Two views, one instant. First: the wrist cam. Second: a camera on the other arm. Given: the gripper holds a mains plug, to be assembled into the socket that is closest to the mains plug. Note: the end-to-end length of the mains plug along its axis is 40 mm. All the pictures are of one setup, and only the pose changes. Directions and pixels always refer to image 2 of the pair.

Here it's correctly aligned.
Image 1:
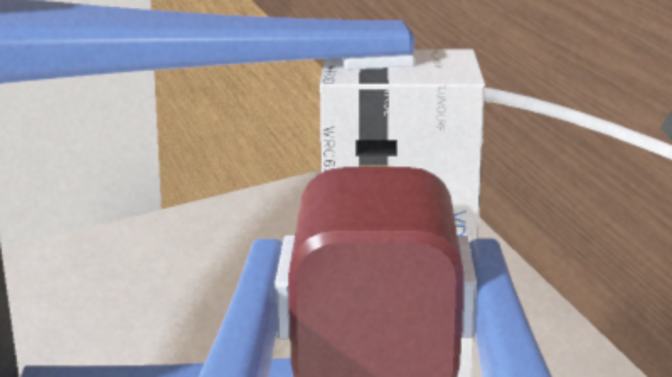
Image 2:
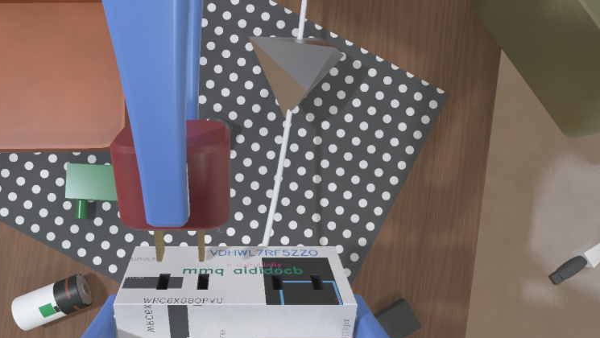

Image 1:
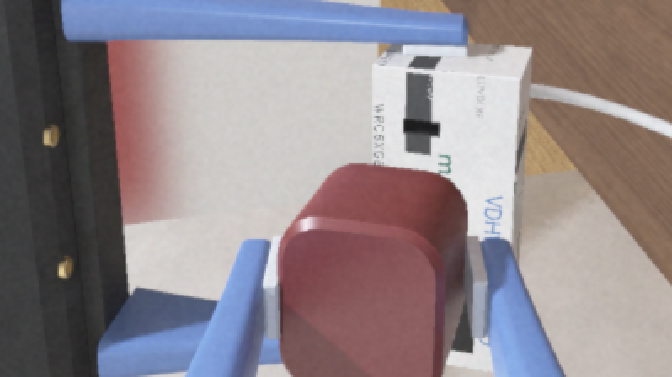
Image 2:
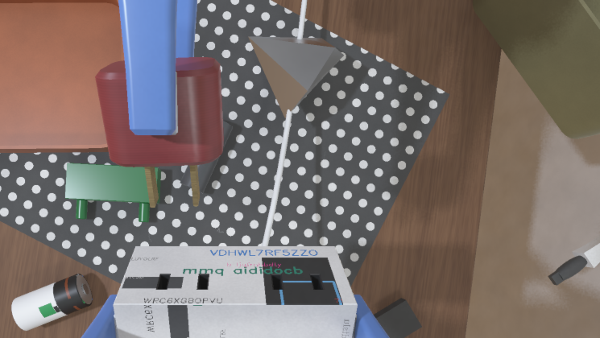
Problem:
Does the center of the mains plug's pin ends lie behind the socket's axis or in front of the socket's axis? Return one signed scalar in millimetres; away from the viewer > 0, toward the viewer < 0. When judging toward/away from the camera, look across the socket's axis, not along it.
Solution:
4.6
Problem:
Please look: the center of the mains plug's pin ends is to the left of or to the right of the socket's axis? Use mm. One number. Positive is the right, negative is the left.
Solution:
-0.6
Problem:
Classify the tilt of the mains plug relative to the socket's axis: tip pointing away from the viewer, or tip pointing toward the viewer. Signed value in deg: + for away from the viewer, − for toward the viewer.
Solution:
-1
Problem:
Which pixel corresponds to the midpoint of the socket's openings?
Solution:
(183, 281)
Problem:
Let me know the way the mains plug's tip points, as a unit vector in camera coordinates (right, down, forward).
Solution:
[0.03, 0.89, 0.46]

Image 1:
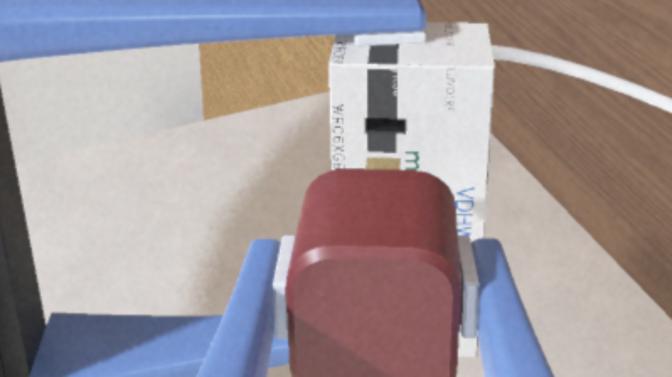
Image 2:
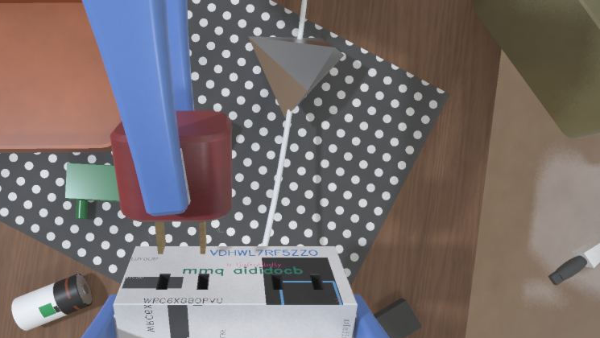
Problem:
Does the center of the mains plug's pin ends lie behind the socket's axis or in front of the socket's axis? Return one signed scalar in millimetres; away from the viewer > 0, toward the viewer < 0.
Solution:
0.1
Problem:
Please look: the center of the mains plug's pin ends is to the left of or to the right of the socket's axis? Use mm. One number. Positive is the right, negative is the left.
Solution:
0.5
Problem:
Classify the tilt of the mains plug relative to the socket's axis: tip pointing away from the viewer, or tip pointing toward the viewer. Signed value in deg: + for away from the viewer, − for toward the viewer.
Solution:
0
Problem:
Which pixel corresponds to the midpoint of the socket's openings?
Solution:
(183, 281)
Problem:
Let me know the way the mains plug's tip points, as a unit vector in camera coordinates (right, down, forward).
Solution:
[0.00, 0.88, 0.47]

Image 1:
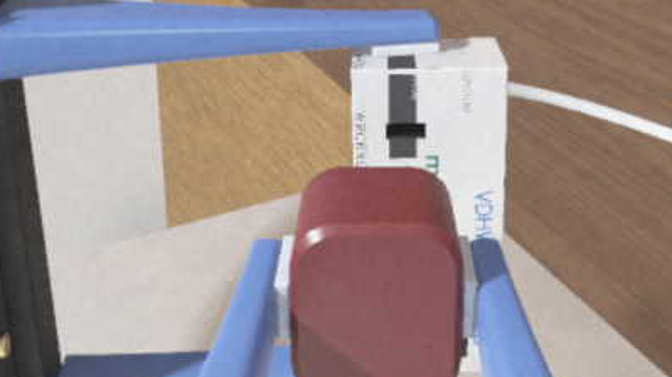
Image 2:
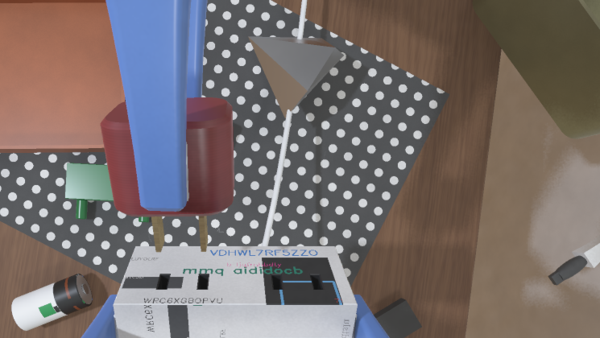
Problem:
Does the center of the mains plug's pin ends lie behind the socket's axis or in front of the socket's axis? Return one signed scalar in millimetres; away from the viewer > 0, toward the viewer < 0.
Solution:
-6.7
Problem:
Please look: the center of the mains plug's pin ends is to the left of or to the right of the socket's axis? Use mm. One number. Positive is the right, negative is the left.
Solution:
0.5
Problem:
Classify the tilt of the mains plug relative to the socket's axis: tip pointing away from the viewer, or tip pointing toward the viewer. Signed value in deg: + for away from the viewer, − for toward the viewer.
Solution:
0
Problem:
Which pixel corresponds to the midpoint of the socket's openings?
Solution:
(183, 281)
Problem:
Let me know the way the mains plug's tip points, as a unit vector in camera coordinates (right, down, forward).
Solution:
[0.02, 0.88, 0.47]
